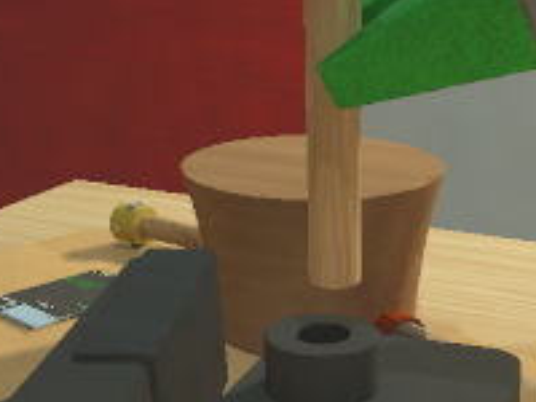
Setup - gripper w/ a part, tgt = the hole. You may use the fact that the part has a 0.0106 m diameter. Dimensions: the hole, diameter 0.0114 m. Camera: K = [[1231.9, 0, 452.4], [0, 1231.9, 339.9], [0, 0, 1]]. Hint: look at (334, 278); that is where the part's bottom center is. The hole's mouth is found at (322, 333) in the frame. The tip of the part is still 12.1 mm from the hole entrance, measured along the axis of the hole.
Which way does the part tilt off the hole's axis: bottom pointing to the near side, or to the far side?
Far side
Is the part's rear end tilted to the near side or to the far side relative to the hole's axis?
Near side
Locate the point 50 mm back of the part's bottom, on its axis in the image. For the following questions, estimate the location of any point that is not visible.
(333, 35)
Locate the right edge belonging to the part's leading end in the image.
(360, 278)
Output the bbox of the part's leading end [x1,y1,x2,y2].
[309, 267, 360, 288]
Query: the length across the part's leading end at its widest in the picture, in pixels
51 px
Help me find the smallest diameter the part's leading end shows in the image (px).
21 px
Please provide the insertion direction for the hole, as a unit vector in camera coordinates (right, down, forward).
[-0.03, 0.93, 0.38]
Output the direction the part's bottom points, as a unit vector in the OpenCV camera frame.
[-0.04, 0.89, 0.46]
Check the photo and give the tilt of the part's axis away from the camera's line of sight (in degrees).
65°
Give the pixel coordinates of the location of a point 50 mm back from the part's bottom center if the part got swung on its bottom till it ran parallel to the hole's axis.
(333, 30)
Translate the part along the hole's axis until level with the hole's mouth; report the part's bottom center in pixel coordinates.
(334, 332)
